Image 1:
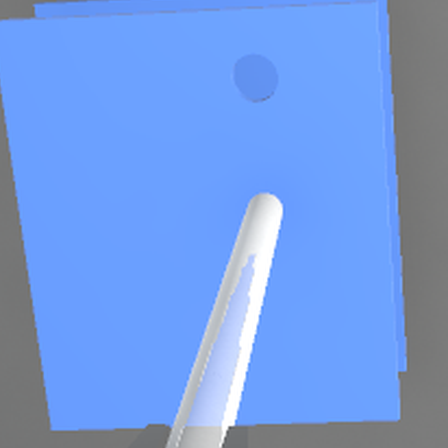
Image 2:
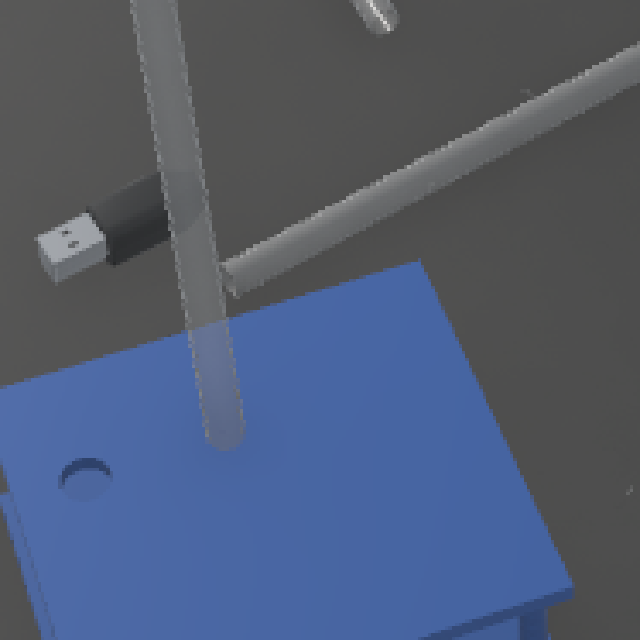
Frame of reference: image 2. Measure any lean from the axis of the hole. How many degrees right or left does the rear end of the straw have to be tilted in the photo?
2.2° right.
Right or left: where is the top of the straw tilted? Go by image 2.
left
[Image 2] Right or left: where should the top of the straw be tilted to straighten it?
right
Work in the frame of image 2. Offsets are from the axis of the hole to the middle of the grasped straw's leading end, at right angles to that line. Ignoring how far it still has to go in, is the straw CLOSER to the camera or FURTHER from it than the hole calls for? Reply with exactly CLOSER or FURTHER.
FURTHER
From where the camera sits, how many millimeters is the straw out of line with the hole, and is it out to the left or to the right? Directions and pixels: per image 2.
25.9 mm, to the right
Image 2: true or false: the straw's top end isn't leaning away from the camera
false
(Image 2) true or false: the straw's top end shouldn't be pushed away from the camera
true
